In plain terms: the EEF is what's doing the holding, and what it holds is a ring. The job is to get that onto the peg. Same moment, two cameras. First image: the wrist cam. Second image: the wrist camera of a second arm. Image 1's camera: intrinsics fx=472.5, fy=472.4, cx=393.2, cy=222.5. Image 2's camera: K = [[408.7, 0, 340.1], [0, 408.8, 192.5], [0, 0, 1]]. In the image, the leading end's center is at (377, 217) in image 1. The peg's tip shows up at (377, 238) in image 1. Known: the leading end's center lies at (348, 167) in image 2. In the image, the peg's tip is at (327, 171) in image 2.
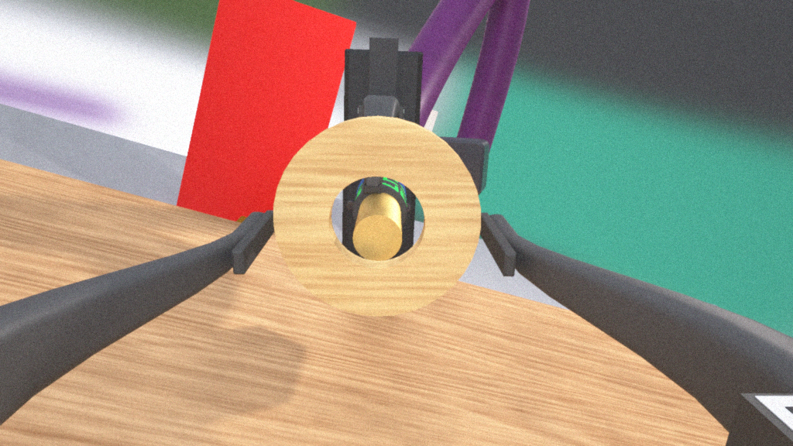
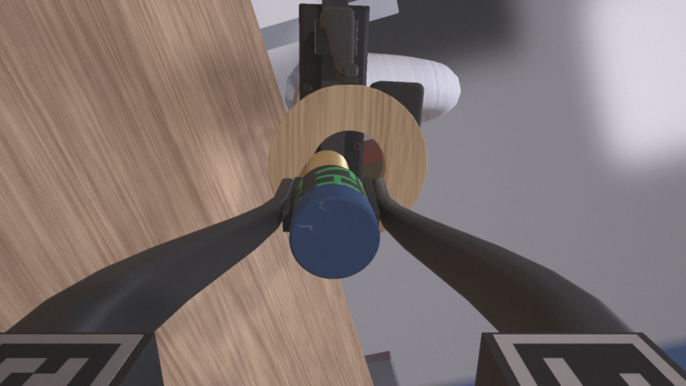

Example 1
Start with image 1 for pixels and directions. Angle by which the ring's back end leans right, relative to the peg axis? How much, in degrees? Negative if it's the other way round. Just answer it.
-1
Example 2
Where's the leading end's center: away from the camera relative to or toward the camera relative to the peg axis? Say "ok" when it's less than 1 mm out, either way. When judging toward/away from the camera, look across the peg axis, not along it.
Toward
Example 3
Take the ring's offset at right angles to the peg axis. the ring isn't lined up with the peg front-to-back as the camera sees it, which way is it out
forward, toward the camera
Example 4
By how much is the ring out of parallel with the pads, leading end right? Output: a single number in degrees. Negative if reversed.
2
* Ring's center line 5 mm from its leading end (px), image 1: (376, 223)
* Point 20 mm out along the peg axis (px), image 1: (374, 266)
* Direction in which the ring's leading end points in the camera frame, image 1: [0.02, -0.31, 0.95]
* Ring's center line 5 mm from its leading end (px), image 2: (347, 164)
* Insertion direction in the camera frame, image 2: [0.06, 0.32, -0.95]
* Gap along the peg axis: 4 mm
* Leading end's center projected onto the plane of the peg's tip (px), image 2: (349, 170)
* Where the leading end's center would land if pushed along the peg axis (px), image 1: (378, 213)
